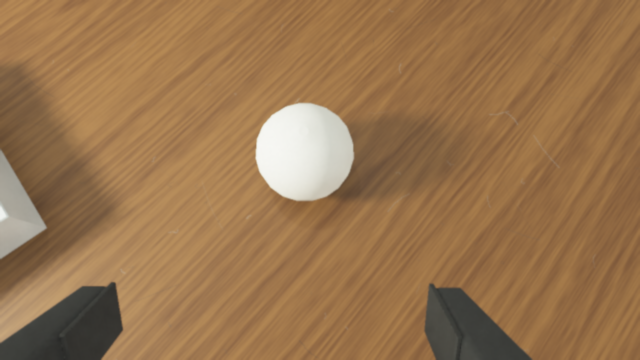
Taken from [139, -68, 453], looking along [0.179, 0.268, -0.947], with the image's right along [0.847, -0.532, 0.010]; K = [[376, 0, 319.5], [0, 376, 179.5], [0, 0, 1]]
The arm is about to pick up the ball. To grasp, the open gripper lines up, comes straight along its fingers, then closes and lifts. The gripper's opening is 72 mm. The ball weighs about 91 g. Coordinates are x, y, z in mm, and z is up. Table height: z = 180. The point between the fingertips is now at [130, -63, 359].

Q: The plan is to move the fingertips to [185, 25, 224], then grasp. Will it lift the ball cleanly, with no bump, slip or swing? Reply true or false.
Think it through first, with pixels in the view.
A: Open fingertips: [247, 142] and [356, 143]
Their height above the table: 44 mm
Way in: clear.
The fingers overlap it by 25 mm from their tips.
Width at the pads: 63 mm
Once gripped, the pads press on it about 10° from head-on.
Weight: about 91 g
Center of mass: [305, 152]
The pads can hold that.
Answer: true

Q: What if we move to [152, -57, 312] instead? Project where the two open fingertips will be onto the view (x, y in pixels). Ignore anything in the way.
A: [232, 259] and [427, 260]

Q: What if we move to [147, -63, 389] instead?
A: [121, 250] and [553, 252]

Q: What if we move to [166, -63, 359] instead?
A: [254, 226] and [538, 227]

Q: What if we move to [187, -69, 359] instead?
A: [337, 203] and [615, 204]

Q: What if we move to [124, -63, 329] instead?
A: [146, 319] and [381, 320]

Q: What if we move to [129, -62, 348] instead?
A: [134, 307] and [409, 308]

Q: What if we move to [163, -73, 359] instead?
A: [262, 271] and [557, 272]

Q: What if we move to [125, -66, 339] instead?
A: [138, 327] and [396, 328]
